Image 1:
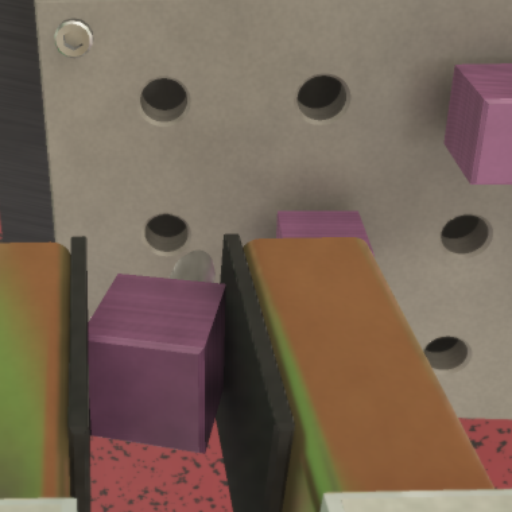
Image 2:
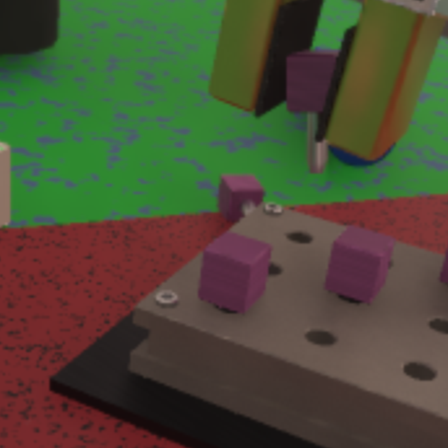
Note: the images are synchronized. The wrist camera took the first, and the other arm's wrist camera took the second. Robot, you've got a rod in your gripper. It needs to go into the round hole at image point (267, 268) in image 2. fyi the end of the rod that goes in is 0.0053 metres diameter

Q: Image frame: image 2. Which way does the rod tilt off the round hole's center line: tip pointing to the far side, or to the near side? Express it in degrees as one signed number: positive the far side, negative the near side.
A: -9.3
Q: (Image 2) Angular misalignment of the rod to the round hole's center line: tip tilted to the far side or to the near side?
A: near side
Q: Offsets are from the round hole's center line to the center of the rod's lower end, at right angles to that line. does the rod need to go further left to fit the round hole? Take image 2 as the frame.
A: yes
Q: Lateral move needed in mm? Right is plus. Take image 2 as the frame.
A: -8.0 mm
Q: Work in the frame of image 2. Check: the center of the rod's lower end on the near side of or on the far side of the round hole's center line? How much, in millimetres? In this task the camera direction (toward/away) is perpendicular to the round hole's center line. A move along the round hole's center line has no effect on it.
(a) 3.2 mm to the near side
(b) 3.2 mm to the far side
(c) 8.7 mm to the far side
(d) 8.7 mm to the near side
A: c
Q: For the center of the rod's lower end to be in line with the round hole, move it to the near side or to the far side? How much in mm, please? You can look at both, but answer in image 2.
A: near side, 8.7 mm
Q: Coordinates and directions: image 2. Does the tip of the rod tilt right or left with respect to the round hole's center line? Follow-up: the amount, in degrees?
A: right, 9.0°
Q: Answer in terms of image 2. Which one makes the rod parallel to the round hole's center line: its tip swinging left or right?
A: left
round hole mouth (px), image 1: (166, 234)
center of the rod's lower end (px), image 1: (199, 262)
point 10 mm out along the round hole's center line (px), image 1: (164, 269)
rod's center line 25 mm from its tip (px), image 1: (152, 372)
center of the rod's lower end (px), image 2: (316, 172)
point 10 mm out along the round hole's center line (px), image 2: (273, 233)
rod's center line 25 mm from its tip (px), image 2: (318, 70)
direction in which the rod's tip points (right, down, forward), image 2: [0.03, 0.94, 0.33]
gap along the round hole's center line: 24.6 mm
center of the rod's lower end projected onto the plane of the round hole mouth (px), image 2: (300, 258)
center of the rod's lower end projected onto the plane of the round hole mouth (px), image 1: (197, 175)
